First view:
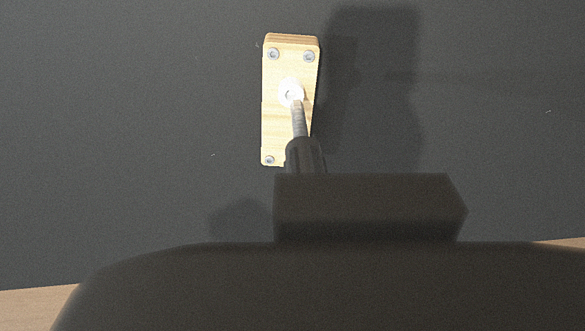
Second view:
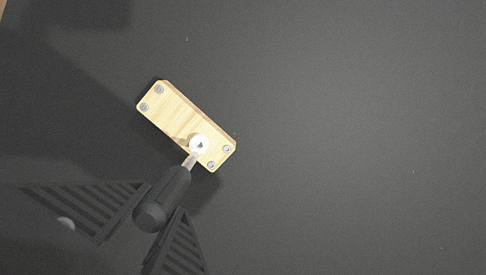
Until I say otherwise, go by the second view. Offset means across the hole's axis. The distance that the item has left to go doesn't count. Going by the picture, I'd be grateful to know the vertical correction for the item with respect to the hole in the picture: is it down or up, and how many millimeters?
Up, 3.5 mm

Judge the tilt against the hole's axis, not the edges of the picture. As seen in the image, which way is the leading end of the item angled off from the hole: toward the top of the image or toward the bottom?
top

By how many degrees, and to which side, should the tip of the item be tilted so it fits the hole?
3° to the left
